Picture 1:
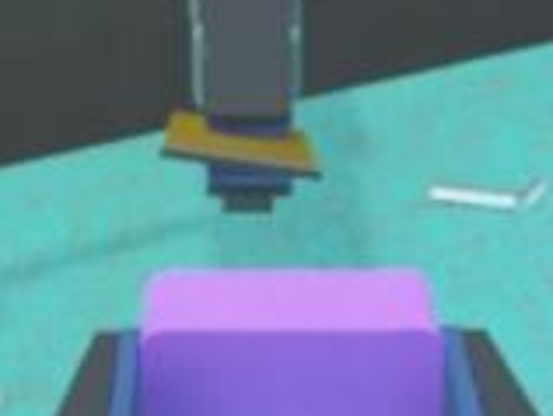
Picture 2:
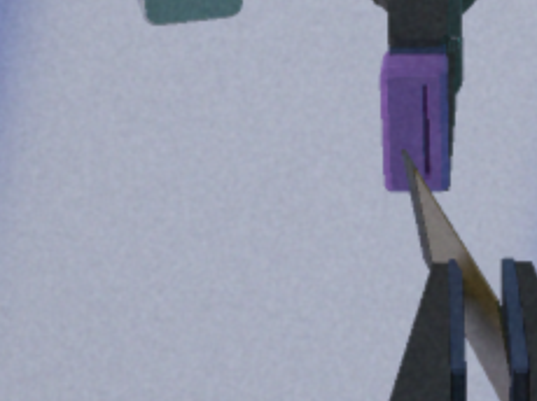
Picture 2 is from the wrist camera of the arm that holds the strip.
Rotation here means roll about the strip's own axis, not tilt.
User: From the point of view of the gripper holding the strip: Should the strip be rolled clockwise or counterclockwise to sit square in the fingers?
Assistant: Clockwise
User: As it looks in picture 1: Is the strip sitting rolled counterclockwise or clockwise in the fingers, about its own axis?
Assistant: Clockwise
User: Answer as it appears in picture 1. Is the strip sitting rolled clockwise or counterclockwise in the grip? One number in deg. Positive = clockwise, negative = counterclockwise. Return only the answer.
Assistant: 9
